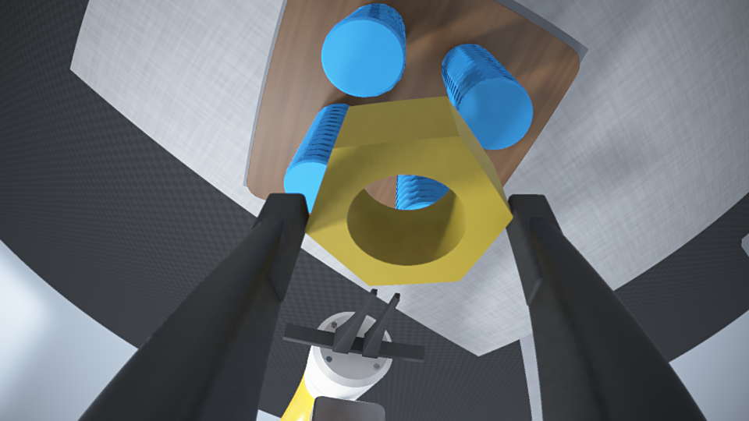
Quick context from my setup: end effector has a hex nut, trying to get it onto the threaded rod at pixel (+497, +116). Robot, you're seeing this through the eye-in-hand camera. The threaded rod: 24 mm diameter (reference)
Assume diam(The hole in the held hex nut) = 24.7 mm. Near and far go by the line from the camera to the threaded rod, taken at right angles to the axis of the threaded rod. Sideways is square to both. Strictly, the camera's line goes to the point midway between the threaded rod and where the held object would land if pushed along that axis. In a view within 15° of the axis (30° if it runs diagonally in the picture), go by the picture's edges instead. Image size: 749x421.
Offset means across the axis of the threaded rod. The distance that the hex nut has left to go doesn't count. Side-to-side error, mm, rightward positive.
-27.7 mm
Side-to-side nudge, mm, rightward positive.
27.7 mm
